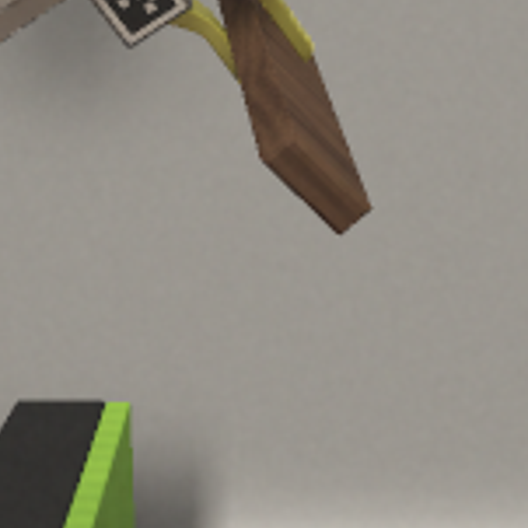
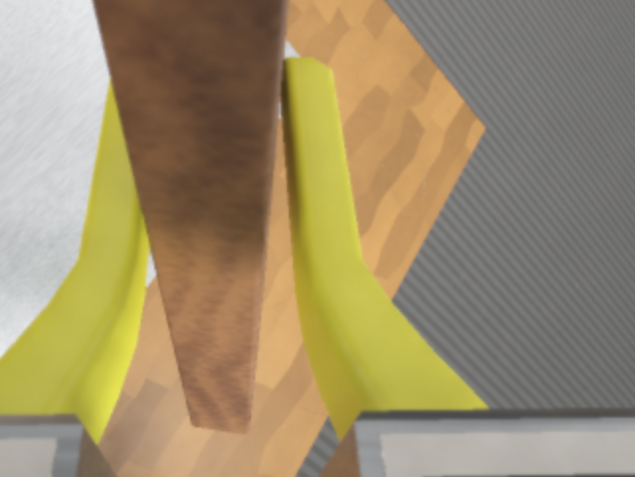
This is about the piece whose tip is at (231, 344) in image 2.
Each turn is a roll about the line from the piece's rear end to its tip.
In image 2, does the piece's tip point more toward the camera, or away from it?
away
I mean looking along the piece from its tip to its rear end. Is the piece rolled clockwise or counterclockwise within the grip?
counterclockwise
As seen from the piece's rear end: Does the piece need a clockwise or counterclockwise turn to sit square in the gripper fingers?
counterclockwise
